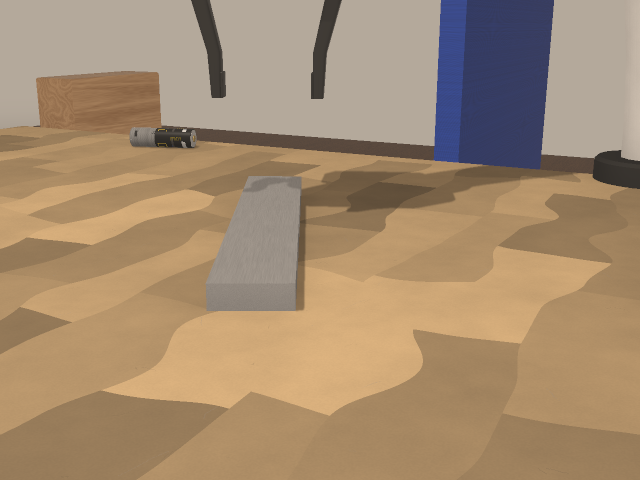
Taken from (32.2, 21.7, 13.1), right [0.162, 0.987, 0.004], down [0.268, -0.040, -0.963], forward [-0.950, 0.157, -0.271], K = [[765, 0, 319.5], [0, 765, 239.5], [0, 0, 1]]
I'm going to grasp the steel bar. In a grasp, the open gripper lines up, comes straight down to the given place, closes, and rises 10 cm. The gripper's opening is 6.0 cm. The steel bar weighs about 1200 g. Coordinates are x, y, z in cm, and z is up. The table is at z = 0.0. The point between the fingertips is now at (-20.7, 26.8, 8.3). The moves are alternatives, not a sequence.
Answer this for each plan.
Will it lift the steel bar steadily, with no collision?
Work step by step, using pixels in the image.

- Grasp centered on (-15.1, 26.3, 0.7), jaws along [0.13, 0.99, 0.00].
Open fingertips: (222, 227) and (316, 227)
Their height above the table: 0.7 cm
Way in: clear.
The fingers overlap it by 0.7 cm from their tips.
Width at the pads: 4.1 cm
Once gripped, the pads press on it head-on.
Weight: about 1200 g
Center of mass: (266, 226), 0.2 cm horizontally from the middle of where it's gripped
The pads can hold that.
Answer: Yes

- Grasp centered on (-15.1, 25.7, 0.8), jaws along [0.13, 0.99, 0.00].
Open fingertips: (214, 225) and (308, 225)
Their height above the table: 0.8 cm
Way in: clear.
The fingers overlap it by 0.6 cm from their tips.
Width at the pads: 4.1 cm
Once gripped, the pads press on it head-on.
Weight: about 1200 g
Center of mass: (266, 226), 0.1 cm horizontally from the middle of where it's gripped
The pads can hold that.
Answer: Yes
